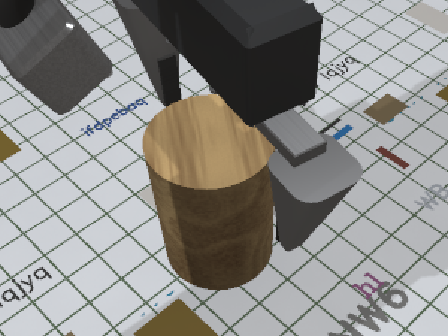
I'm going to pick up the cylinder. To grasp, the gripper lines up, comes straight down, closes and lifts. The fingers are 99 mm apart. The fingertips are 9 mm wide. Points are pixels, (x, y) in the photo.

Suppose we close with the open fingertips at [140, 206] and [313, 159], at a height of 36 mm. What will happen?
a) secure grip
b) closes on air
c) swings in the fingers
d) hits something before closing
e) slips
a
